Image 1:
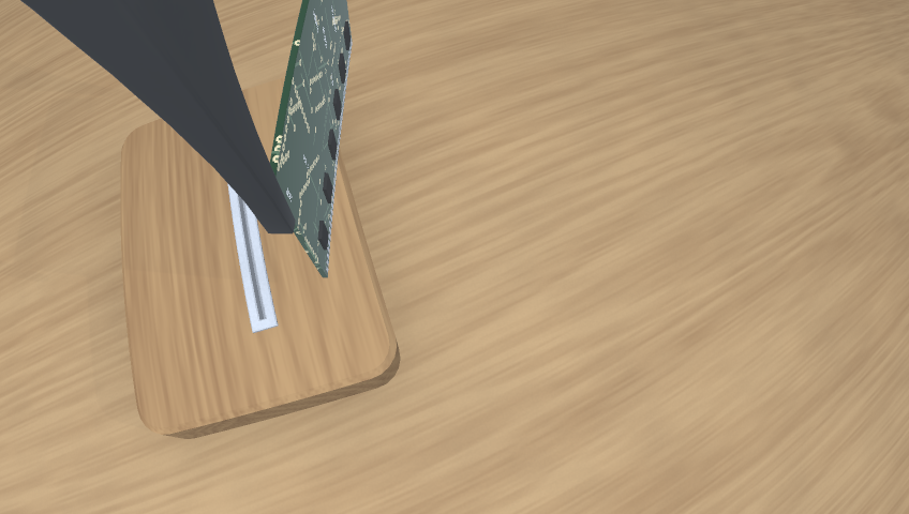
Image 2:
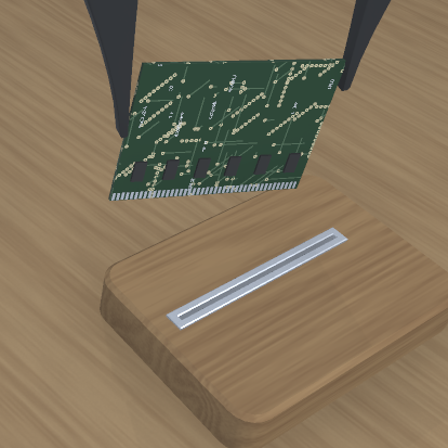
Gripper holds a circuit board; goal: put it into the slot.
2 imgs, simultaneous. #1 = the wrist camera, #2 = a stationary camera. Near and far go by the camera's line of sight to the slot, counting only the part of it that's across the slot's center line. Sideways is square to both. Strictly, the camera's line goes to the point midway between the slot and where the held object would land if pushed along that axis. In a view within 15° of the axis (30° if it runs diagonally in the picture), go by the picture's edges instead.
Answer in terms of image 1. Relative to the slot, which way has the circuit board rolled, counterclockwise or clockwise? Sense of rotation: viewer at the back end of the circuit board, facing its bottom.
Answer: clockwise
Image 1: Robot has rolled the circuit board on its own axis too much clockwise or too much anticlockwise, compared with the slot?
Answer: clockwise
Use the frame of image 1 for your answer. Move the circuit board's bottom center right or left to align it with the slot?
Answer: left
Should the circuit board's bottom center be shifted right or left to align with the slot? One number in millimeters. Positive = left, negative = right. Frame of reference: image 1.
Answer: +37.0
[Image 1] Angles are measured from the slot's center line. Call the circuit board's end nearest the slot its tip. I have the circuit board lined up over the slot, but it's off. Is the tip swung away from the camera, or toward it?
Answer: Away from the camera.
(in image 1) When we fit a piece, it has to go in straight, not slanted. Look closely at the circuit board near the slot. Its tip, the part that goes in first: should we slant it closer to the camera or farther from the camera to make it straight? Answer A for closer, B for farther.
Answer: A
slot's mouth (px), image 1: [241, 201]
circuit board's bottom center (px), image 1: [337, 146]
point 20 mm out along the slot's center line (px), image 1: [222, 171]
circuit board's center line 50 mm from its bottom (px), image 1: [312, 46]
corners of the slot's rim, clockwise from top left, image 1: [227, 114], [232, 112], [264, 312], [258, 314]
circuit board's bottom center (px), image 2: [205, 193]
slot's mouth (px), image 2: [261, 274]
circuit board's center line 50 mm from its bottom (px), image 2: [238, 91]
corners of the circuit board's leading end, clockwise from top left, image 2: [113, 198], [290, 186], [292, 189], [114, 201]
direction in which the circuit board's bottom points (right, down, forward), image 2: [-0.15, 0.79, 0.60]
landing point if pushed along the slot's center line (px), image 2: [199, 219]
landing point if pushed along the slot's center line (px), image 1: [343, 171]
